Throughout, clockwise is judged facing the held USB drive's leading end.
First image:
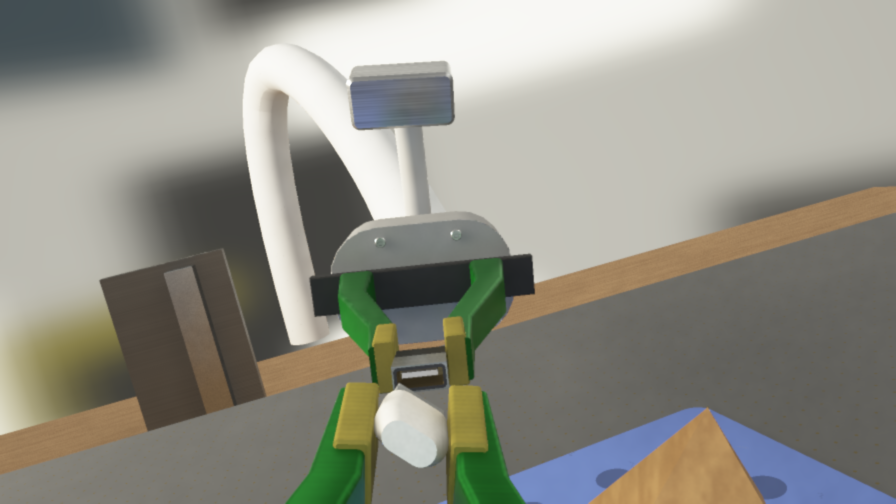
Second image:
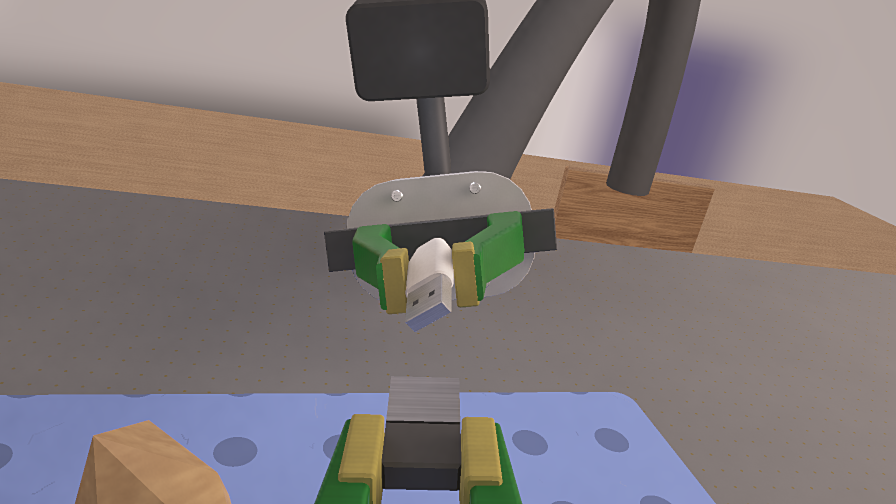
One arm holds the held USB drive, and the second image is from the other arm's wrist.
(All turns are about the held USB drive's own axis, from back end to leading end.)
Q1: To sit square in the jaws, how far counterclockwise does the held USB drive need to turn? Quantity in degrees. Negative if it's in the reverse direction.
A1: -30

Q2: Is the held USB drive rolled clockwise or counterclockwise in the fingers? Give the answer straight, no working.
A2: Counterclockwise

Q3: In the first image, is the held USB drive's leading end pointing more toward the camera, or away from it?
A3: Away
